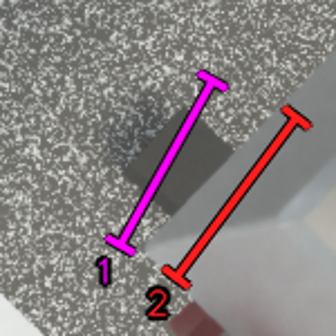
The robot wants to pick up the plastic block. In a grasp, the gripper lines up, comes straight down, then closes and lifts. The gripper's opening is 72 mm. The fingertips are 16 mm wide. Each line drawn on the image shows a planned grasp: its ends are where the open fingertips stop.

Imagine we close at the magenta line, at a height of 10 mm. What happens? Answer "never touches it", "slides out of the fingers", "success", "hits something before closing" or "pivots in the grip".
success
